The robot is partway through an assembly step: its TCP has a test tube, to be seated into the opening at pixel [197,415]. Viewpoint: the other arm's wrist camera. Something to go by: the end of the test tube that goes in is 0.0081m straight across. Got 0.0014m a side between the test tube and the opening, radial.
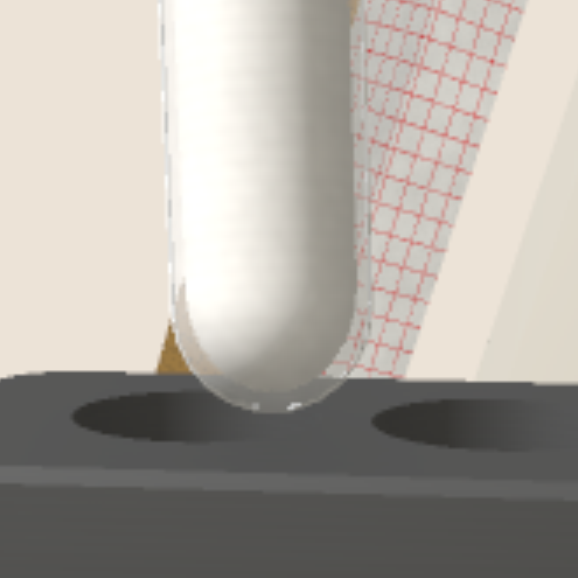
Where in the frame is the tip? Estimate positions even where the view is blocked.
[275, 410]
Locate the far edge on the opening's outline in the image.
[199, 391]
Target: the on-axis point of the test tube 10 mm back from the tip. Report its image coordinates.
[266, 152]
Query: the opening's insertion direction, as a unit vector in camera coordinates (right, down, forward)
[-0.01, 0.92, 0.38]
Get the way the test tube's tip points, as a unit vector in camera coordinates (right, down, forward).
[0.03, 0.99, 0.15]
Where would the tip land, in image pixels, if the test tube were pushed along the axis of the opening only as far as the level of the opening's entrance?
[275, 447]
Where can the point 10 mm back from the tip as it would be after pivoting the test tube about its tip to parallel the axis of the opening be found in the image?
[276, 149]
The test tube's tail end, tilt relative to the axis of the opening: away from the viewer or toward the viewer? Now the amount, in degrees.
14 degrees away
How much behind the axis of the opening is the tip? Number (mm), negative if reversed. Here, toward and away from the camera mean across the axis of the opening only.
-6.3
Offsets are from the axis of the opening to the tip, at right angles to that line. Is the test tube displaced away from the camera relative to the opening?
No
